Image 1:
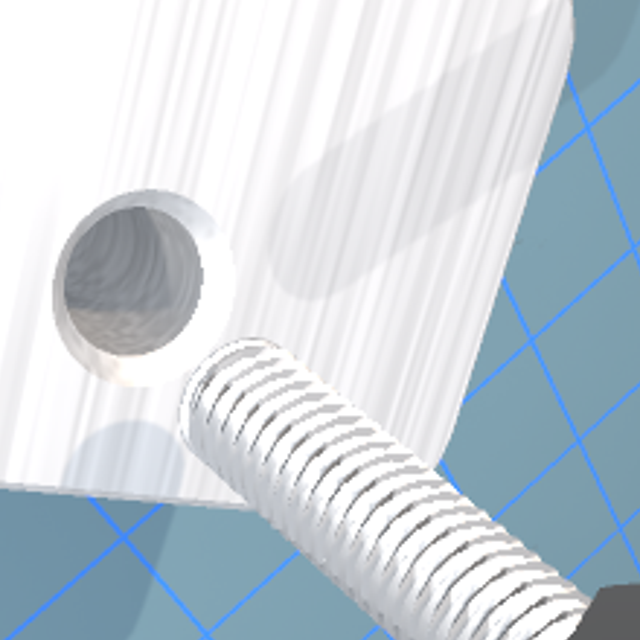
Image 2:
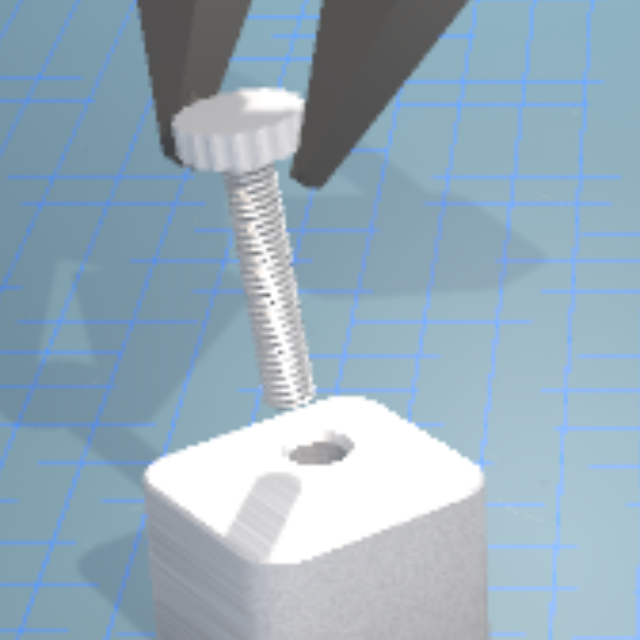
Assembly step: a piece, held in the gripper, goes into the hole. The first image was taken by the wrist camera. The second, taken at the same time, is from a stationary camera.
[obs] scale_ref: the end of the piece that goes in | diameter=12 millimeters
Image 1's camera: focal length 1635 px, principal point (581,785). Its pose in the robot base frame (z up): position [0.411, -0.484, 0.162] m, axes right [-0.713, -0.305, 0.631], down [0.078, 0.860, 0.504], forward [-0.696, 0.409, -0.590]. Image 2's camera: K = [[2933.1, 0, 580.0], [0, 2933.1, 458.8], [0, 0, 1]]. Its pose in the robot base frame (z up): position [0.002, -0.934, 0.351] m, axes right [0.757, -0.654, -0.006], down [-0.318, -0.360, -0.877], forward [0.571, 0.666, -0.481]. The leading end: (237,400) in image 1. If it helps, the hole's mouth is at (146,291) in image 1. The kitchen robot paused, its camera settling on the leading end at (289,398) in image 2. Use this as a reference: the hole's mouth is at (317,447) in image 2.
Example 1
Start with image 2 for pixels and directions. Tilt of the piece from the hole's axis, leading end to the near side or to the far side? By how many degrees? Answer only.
3 degrees to the near side

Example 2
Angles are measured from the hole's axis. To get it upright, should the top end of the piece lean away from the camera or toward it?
toward

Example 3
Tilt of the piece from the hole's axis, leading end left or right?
right

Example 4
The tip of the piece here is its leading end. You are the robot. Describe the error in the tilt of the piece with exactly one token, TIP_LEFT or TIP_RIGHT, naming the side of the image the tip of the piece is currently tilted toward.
TIP_RIGHT

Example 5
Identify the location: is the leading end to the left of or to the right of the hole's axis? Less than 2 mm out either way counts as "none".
left

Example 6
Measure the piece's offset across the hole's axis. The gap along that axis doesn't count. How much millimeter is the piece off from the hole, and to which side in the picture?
6 mm to the left

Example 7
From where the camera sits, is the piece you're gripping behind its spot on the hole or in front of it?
Behind

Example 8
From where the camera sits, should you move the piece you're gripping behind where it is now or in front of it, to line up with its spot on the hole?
In front
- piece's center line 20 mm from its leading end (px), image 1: (374,519)
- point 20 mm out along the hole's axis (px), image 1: (267,374)
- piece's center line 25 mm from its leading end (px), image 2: (271,296)
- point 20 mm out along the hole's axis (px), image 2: (313,369)
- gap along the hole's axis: 12 mm
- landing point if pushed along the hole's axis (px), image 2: (292,444)
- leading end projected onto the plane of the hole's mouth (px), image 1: (169,350)
